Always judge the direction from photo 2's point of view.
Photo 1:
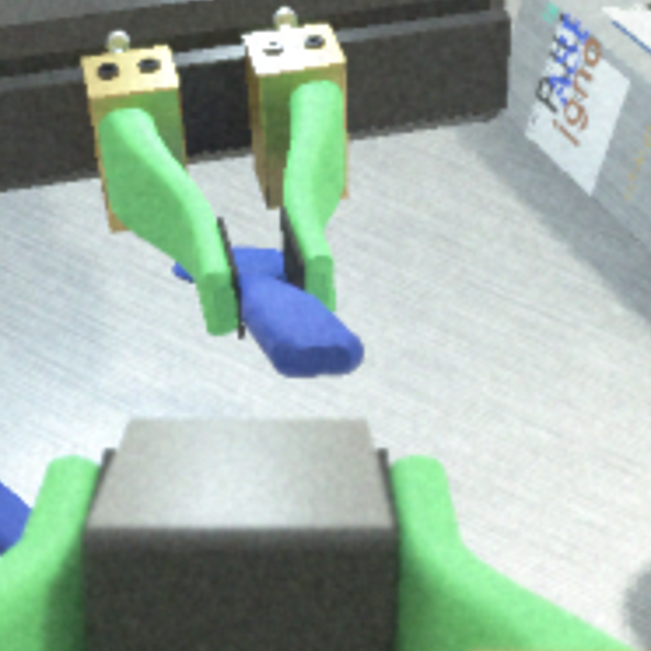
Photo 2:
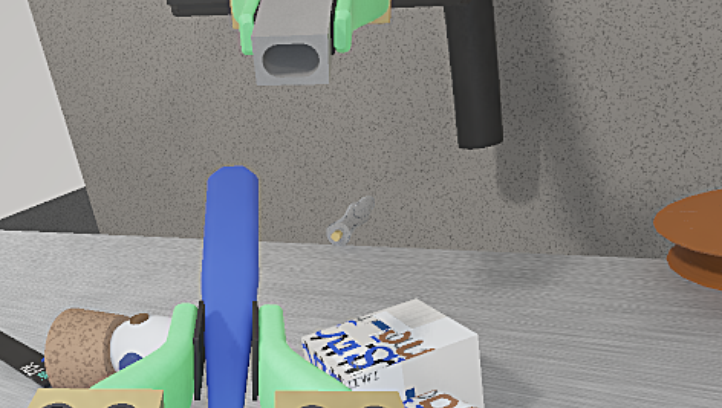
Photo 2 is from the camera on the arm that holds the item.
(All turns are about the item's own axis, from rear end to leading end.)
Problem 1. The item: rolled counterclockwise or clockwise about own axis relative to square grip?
Counterclockwise
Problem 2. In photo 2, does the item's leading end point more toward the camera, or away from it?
Away
